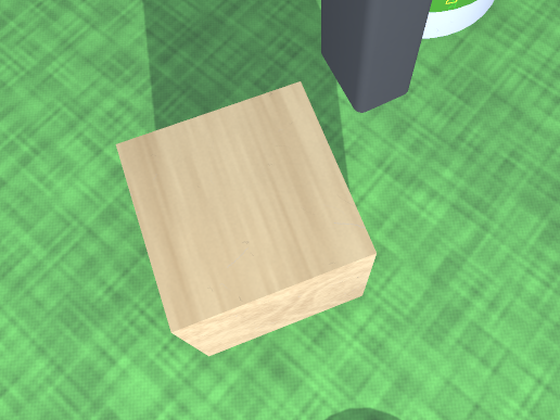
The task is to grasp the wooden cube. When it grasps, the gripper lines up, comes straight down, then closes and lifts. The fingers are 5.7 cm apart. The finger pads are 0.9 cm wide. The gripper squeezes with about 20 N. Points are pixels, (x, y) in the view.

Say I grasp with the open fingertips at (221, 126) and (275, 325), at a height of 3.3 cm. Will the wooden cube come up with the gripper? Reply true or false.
true
